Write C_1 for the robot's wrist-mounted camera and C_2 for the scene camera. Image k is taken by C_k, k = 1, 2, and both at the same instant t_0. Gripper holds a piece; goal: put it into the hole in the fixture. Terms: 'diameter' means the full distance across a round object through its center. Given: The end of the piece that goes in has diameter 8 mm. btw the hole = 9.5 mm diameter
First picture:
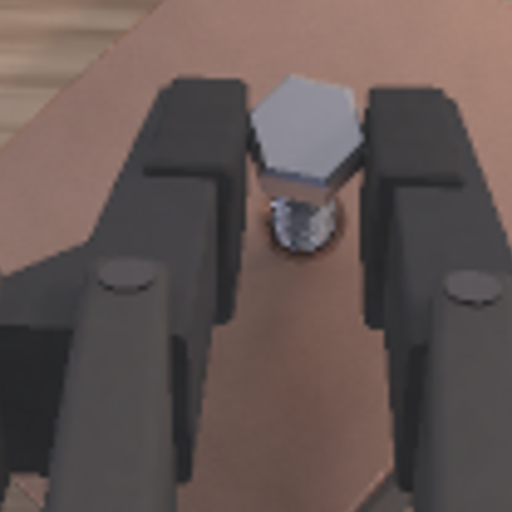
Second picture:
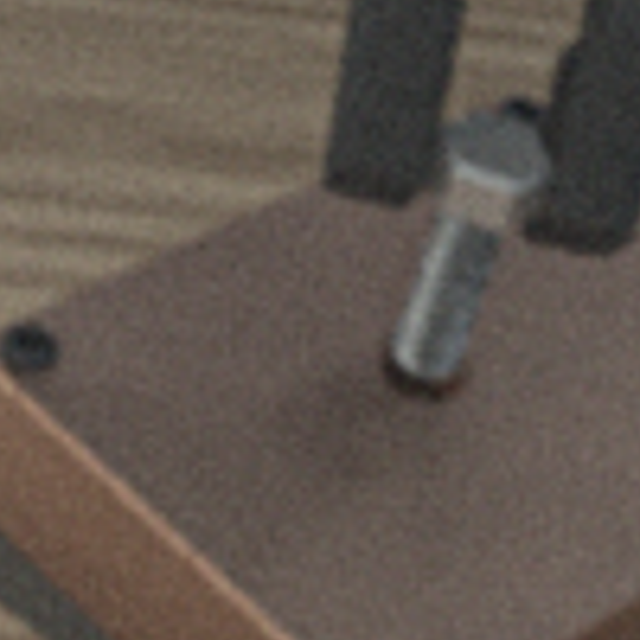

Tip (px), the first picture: [302, 223]
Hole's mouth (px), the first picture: [301, 219]
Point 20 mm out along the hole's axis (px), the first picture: [304, 164]
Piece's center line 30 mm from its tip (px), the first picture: [306, 133]
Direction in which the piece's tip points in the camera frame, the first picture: [-0.09, 0.38, 0.92]
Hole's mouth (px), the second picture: [423, 366]
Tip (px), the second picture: [425, 354]
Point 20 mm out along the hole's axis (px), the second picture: [468, 236]
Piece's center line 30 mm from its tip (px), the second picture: [493, 156]
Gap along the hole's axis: 1 mm
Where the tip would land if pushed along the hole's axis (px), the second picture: [423, 361]
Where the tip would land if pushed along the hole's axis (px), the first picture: [302, 225]
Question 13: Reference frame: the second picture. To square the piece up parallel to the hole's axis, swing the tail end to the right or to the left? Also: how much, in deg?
0.0°
